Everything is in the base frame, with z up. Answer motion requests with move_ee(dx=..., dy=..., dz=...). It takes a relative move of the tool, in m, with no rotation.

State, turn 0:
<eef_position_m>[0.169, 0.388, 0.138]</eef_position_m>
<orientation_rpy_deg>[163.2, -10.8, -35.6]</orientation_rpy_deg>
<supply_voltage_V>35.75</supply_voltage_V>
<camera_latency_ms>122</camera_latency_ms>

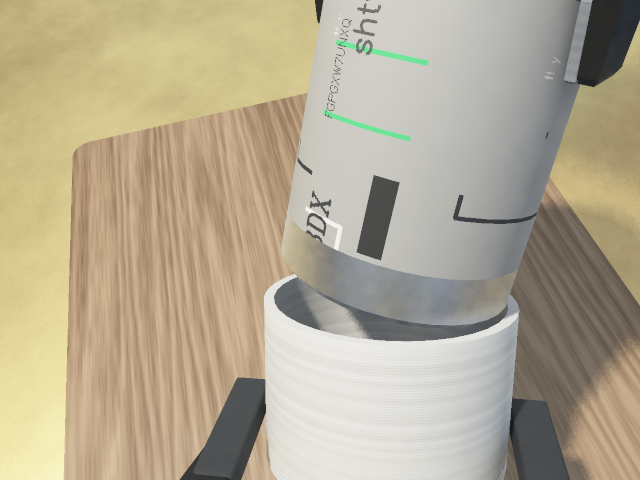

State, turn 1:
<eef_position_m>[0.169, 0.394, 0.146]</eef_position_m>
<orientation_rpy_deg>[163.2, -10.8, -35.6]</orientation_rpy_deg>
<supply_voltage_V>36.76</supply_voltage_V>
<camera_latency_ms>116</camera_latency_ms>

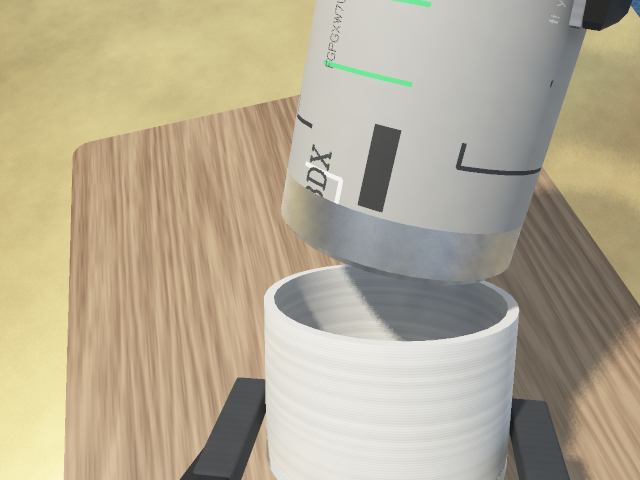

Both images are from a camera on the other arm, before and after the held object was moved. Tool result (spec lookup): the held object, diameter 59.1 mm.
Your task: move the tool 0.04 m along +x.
move_ee(dx=0.040, dy=0.000, dz=0.000)
